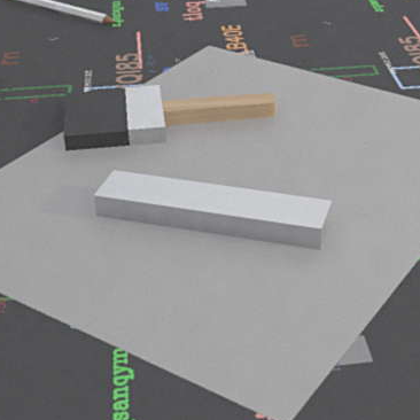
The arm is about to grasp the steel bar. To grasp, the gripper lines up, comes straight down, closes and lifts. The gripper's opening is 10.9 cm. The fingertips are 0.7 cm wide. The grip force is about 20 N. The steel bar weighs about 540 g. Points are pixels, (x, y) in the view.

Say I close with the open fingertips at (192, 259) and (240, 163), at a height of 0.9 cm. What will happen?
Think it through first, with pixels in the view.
Way in: clear.
The fingers overlap it by 0.6 cm from their tips.
Width at the pads: 3.0 cm
Once gripped, the pads press on it head-on.
Weight: about 540 g
Center of mass: (212, 208), 0.4 cm horizontally from the middle of where it's gripped
The pads can hold that.
Answer: It's held firmly, and lifts cleanly.
